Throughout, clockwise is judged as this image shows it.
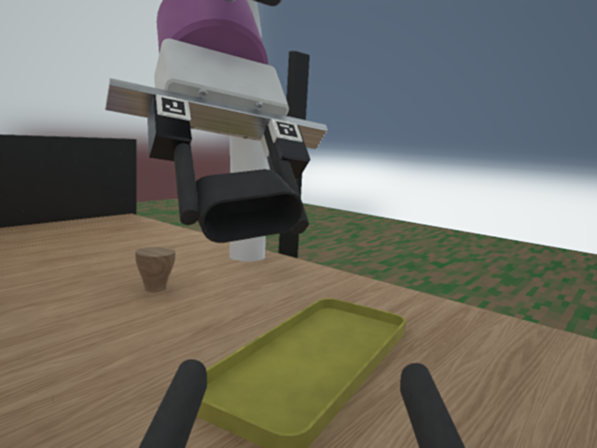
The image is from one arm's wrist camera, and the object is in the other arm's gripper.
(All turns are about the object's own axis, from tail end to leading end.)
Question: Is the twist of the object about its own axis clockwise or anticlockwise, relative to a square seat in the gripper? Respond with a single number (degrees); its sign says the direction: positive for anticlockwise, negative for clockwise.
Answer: +15
